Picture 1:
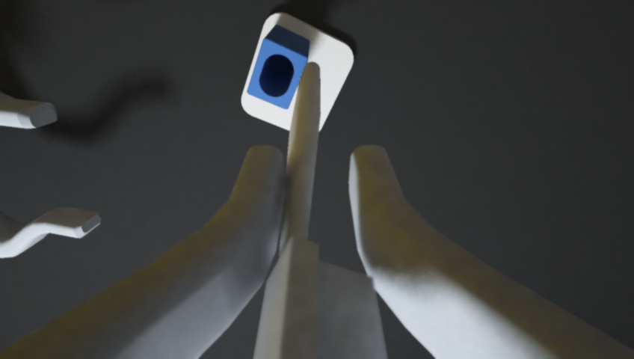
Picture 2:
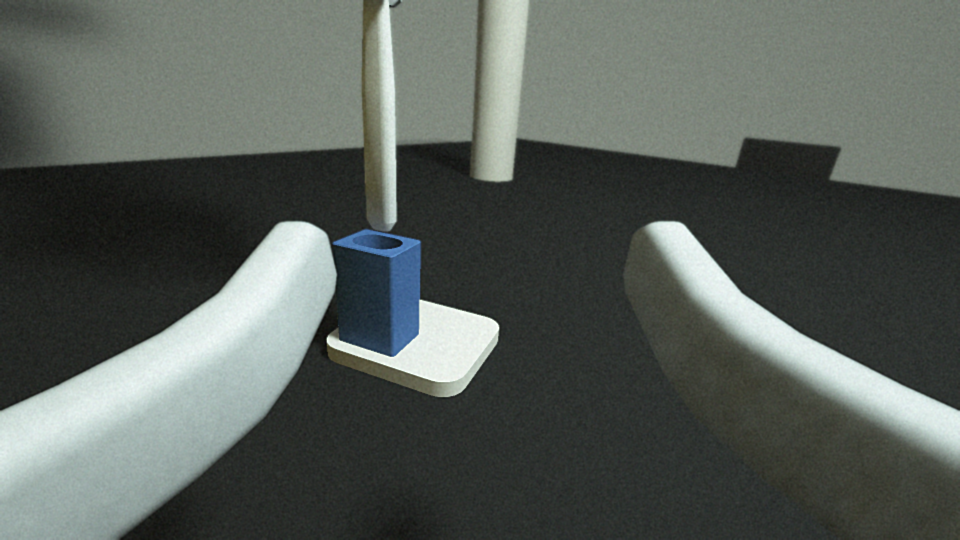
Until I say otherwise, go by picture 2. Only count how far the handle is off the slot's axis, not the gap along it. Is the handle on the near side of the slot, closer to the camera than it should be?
No
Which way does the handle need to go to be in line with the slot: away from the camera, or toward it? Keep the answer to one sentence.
It needs to go toward the camera.
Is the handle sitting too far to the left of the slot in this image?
No
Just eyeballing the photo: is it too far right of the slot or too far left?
It's too far right.
